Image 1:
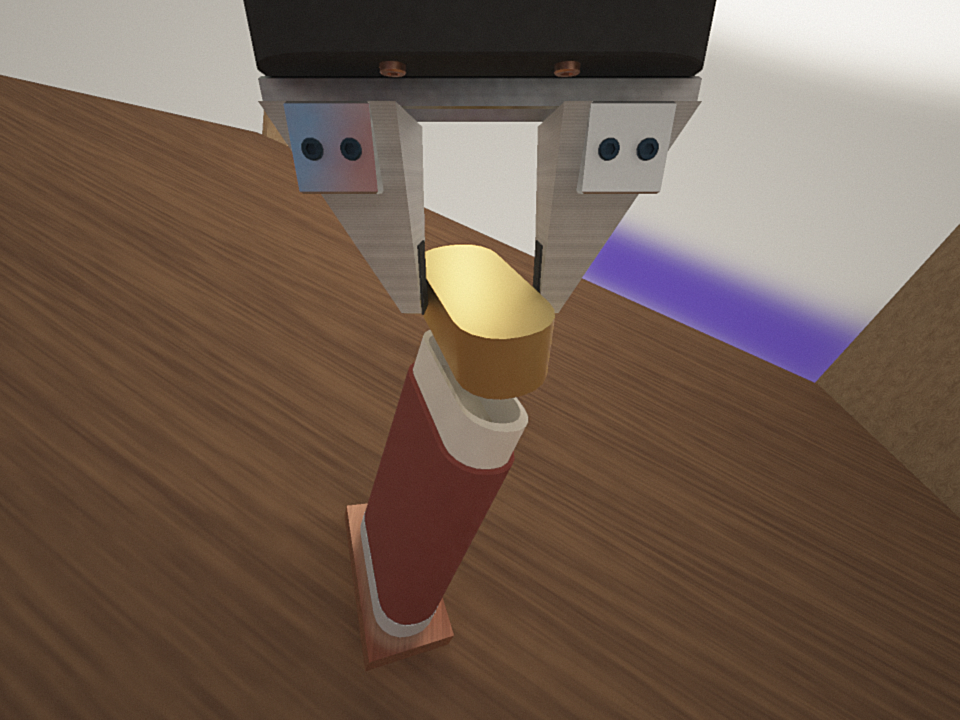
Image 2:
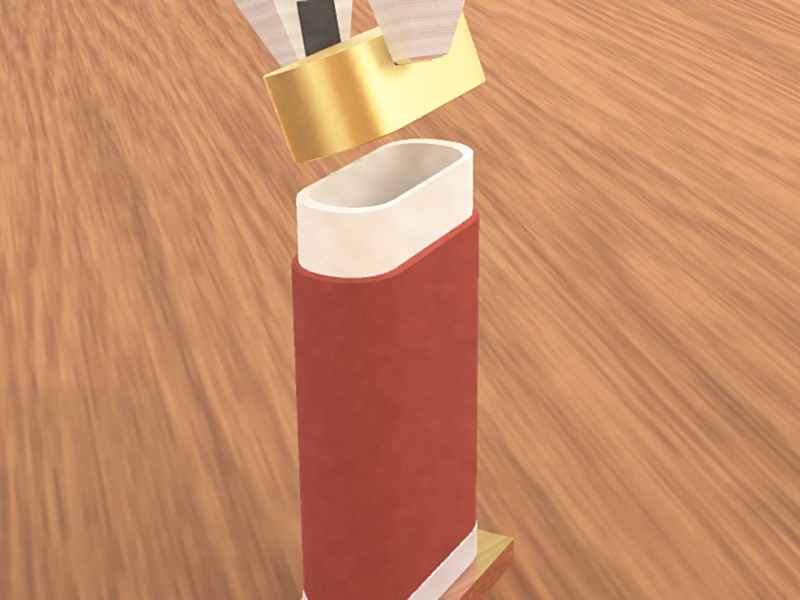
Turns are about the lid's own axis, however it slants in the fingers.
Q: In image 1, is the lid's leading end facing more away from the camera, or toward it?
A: away
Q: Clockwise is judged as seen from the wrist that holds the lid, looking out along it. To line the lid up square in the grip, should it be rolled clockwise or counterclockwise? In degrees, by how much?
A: 21° clockwise
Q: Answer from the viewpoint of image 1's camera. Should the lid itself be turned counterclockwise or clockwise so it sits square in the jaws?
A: clockwise
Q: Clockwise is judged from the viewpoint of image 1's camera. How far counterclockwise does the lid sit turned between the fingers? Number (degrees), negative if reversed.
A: 21
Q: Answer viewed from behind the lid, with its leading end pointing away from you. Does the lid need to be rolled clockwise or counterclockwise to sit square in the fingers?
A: clockwise
